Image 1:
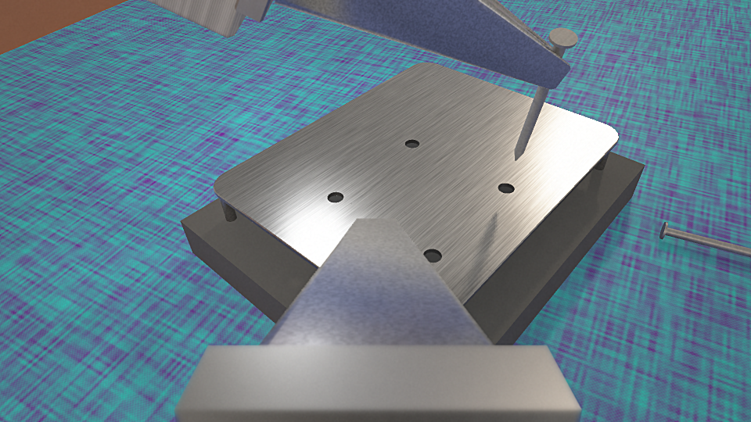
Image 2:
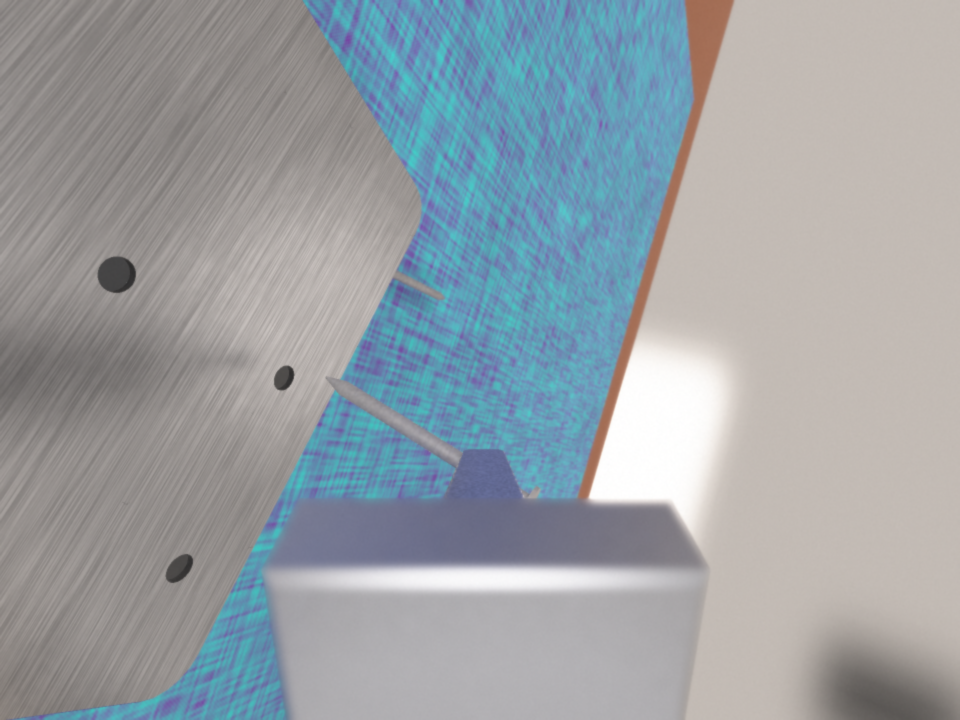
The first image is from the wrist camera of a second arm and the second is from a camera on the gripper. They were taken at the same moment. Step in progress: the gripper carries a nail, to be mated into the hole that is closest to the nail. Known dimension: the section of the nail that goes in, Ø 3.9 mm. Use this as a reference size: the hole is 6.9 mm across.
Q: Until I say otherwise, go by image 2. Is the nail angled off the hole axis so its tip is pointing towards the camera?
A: yes
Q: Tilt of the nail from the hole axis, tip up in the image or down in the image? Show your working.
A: Tip at (326, 377)
30 mm back along its center line: (420, 436)
If it were straight, that would be at (422, 410)
The difference has a component of 25.1 px down in the image
At about 4.29 px/mm, that's 25.1 / 4.29 = 5.9 mm
Its rear end leans asin(5.9 / 30) = 11° that way, so its tip points up in the image
Answer: up
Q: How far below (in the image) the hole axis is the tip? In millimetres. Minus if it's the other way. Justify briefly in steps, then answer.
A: Tip at (326, 377), hole at (284, 378)
Gap along the axis ≈ 12.3 mm
Pushed straight in, it lands at (291, 365)
Its miss has a component of 14.5 px up in the image
Scale that way ≈ 3.83 px/mm
Offset = 14.5 / 3.83 = 3.8 mm
Answer: -3.8
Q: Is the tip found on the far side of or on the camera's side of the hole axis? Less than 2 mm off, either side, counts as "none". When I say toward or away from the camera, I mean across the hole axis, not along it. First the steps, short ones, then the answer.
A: Image 2: tip at (326, 377), hole at (284, 378)
Image 1: tip at (515, 160), hole at (506, 188)
Let g be the gap along the axis, d the offset away from image 2's camera, and s the offset downward in image 2
s ≈ -3.8 mm
In image 2 it looks 9.3 mm out along the axis: 0.73 g + 0.69 d + 0.01 s = 9.3
In image 1 it looks 1.6 mm across the axis (right is positive): 0.96 d - 0.27 s = 1.6
Solving: g = 12.2 mm, d = 0.6 mm
Answer: none
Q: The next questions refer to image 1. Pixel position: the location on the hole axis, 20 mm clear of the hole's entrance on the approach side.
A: (513, 149)
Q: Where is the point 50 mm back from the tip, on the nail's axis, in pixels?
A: (553, 64)
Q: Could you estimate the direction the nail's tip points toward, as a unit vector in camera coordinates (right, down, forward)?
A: [-0.01, 0.54, 0.84]
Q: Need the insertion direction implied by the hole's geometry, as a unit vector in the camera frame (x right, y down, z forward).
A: [0.03, 0.74, 0.67]
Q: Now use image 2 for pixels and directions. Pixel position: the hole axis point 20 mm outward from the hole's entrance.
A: (341, 398)
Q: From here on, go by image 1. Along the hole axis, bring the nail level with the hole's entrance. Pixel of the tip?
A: (511, 183)
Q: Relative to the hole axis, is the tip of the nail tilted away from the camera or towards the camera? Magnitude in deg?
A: away, 14°
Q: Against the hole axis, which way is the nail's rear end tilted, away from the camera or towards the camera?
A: towards
